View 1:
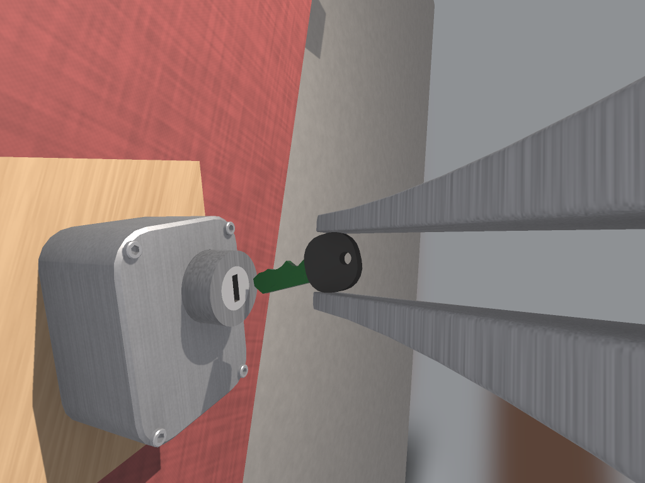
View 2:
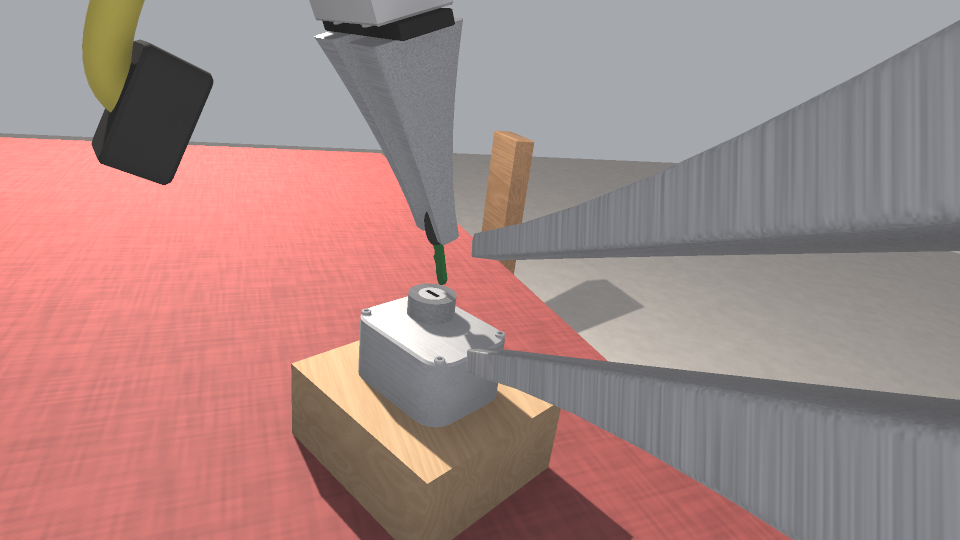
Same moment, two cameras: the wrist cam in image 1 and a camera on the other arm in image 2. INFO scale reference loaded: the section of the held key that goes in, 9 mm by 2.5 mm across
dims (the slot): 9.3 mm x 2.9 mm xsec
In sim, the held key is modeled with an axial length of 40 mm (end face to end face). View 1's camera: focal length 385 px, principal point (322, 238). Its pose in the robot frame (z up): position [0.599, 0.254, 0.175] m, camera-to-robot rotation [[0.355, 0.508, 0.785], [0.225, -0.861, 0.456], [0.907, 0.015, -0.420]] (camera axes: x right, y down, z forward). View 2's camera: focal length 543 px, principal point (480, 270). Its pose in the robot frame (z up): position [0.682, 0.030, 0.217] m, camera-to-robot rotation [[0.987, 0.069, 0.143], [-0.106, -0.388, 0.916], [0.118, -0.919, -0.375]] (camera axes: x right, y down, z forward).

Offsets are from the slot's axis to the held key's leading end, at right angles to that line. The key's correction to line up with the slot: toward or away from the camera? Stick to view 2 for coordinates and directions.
Toward
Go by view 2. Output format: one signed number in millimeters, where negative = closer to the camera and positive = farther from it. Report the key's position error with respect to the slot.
5
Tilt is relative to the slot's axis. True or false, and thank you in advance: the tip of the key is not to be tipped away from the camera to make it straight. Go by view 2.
False
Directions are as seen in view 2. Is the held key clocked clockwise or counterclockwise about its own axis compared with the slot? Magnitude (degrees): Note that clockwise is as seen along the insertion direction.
clockwise, 13.8°
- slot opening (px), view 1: (235, 288)
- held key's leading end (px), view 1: (256, 282)
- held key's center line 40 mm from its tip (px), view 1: (357, 255)
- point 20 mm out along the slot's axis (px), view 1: (287, 292)
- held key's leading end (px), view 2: (442, 284)
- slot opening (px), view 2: (432, 293)
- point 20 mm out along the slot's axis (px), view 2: (435, 258)
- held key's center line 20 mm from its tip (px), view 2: (437, 248)
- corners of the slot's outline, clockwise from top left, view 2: (424, 290), (428, 289), (440, 296), (436, 297)
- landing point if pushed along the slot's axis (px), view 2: (441, 290)
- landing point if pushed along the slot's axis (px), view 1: (247, 281)
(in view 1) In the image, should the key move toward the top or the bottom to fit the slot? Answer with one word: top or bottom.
bottom
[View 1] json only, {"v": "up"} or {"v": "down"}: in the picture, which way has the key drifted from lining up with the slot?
{"v": "up"}
